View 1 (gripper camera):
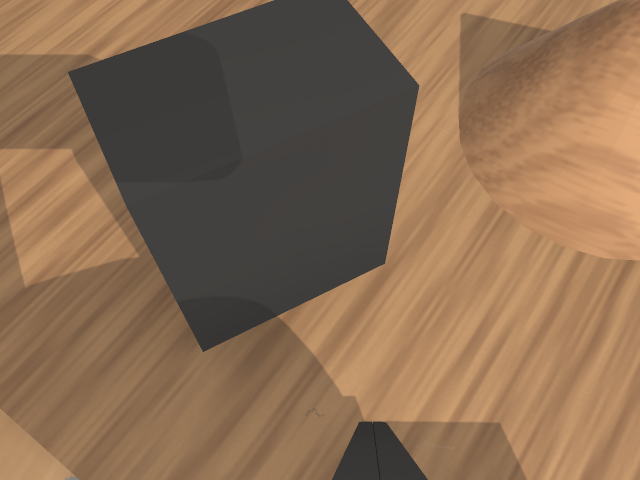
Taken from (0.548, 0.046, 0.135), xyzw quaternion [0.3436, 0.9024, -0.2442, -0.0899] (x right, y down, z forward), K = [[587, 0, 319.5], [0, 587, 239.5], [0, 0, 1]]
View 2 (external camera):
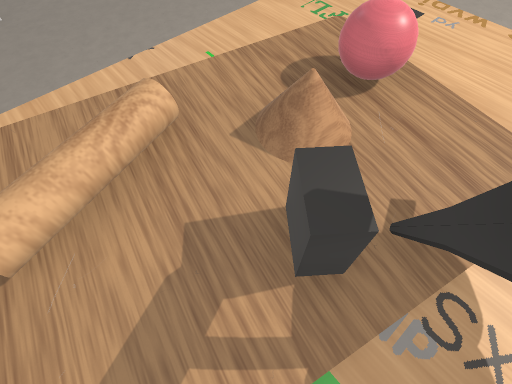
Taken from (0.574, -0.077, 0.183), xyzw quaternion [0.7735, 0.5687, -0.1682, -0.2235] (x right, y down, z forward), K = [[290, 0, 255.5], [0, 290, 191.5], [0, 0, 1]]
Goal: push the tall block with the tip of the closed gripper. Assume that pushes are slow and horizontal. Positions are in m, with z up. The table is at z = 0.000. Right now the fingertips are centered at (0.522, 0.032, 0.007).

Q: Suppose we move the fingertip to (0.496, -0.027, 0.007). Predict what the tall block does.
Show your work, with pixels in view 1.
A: The push goes from (372, 428) to (288, 192).
In view 1, it goes mostly up.
The center of mass is at (259, 187). Projected to the push's height, it's at (268, 244).
The push's line passes right of the center of mass.
Pushing up, right of the center of mass, turns it counterclockwise.
Answer: It slides, and turns counterclockwise by about 35° (seen from above).
